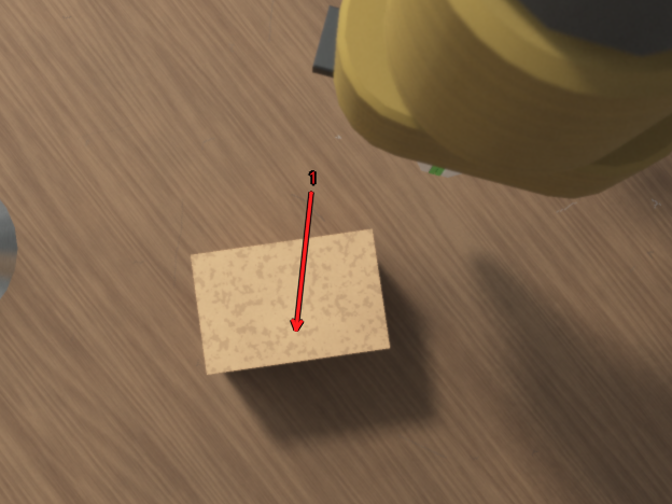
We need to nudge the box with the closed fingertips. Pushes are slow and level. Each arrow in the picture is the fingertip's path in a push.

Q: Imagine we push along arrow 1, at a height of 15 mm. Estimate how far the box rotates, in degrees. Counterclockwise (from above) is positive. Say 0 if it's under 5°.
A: -23
